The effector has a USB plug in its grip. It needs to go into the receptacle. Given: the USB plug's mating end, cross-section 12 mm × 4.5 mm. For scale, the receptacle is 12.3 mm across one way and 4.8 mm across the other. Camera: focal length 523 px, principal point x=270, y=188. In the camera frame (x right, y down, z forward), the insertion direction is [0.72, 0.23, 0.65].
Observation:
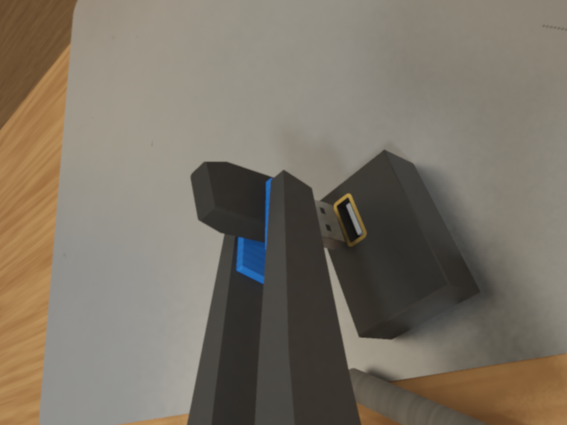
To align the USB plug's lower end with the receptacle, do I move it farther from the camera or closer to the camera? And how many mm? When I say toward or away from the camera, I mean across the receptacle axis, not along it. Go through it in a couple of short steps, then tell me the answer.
Tip at x=333, y=227, receptacle at x=349, y=219
Gap along the axis ≈ 2.3 mm
Pushed straight in, it lands at x=338, y=228
Its miss has a component of 8.0 px farther from the camera
Scale that way ≈ 2.82 px/mm
Offset = 8.0 / 2.82 = 2.8 mm
Final answer: 2.8 mm closer
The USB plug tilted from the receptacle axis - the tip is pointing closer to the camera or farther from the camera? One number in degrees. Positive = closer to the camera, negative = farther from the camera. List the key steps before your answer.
Tip at x=333, y=227
30 mm back along its center line: x=250, y=204
If it were straight, that would be at x=250, y=204
The difference has a component of 0.0 px farther from the camera
At about 2.7 px/mm, that's 0.0 / 2.7 = 0.0 mm
Its tail end leans asin(0.0 / 30) = 0° that way
Final answer: 0
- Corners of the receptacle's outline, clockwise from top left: x=336, y=206, x=348, y=196, x=363, y=234, x=350, y=243
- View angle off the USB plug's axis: 41 degrees
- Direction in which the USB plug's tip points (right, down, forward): [0.72, 0.23, 0.65]
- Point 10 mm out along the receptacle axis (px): x=325, y=212
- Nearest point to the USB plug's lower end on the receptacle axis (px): x=344, y=218
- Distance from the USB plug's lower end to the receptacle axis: 4.3 mm
